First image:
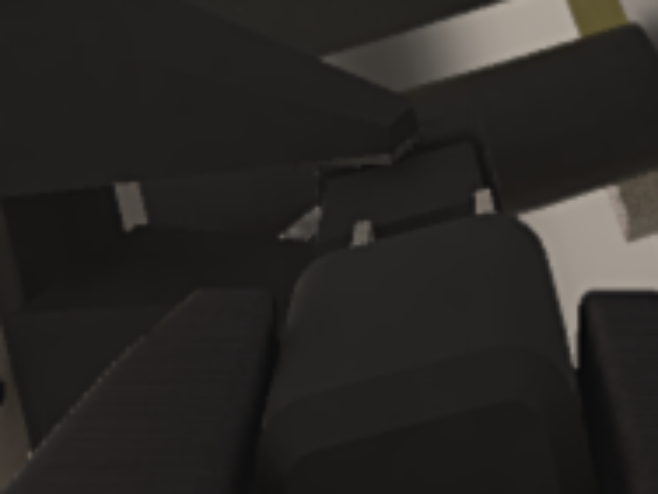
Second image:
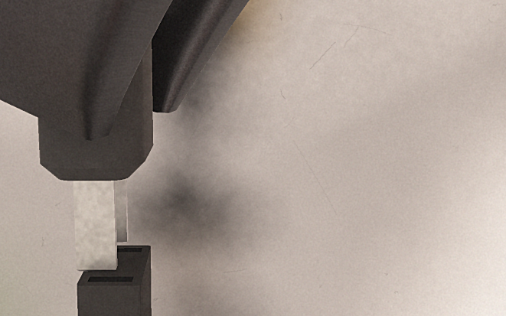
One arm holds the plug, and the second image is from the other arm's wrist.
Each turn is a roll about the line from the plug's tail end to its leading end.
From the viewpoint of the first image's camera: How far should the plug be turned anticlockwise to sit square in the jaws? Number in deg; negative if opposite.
-15
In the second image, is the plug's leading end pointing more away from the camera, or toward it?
away
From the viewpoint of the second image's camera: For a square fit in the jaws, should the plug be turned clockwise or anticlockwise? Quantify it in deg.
15° clockwise
